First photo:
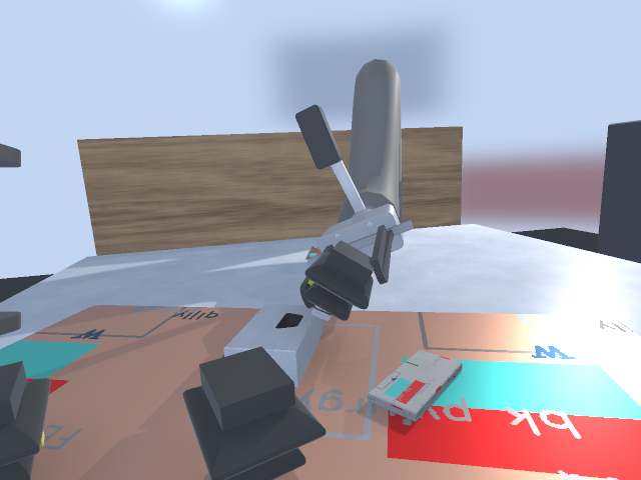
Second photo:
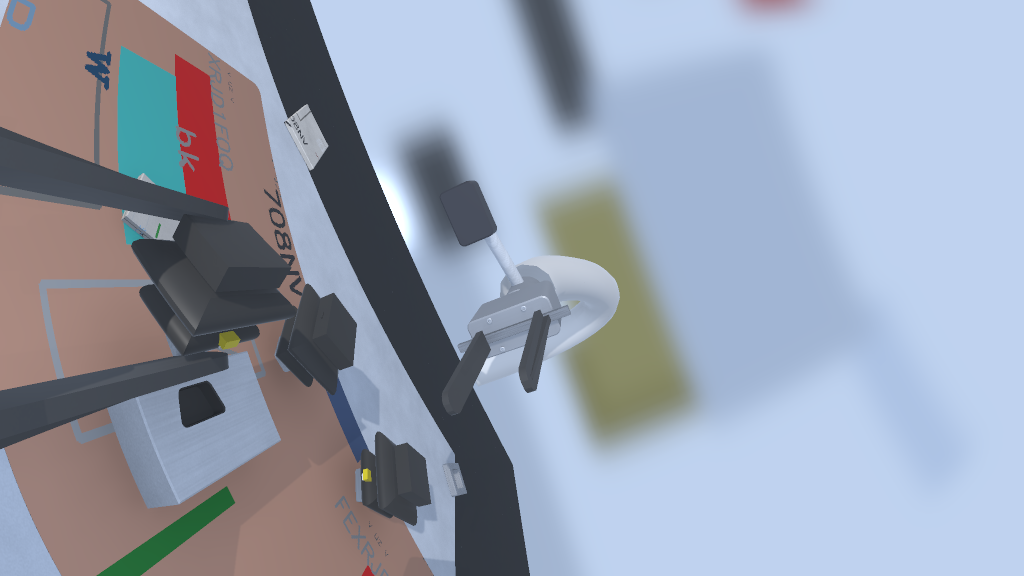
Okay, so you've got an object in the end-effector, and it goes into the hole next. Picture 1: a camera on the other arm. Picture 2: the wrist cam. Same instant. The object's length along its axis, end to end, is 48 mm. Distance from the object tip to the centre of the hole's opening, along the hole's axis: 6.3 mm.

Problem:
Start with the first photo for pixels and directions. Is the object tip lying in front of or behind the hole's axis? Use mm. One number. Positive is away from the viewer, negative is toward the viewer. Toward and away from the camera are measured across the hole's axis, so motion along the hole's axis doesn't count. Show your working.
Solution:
The first photo: tip at (322,312), hole at (290,320)
The second photo: tip at (188,342), hole at (200,402)
Let g be the gap along the axis, d the offset away from the first photo's camera, and s the offset to the right in the first photo
s ≈ 22.8 mm
In the first photo it looks 3.6 mm out along the axis: 0.92 g + 0.39 d - 0.02 s = 3.6
In the second photo it looks 3.4 mm out along the axis: 0.68 g - 0.71 d - 0.18 s = 3.4
Solving: g = 6.3 mm, d = -4.5 mm
Answer: -4.5
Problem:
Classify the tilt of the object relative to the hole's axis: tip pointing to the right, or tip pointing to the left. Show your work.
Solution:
Tip at (322,312)
30 mm back along its center line: (342,276)
If it were straight, that would be at (320,271)
The difference has a component of 22.1 px to the right
At about 1.45 px/mm, that's 22.1 / 1.45 = 15.2 mm
Its tail end leans asin(15.2 / 30) = 30° that way, so its tip points to the left
Answer: left
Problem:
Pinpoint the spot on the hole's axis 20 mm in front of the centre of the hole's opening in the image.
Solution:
(288,293)
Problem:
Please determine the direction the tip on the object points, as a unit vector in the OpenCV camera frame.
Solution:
[-0.47, 0.86, 0.22]
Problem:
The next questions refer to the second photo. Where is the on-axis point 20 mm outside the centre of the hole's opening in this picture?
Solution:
(231,390)
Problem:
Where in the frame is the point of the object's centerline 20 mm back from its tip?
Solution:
(207,303)
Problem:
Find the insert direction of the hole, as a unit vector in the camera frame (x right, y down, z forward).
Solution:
[-0.94, 0.35, 0.03]
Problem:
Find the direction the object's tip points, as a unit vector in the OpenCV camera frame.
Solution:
[-0.63, 0.78, 0.07]
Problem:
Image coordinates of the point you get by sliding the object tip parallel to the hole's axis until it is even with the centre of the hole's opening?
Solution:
(179,347)
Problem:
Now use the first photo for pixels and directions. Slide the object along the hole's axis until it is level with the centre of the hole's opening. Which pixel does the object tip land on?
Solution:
(322,320)
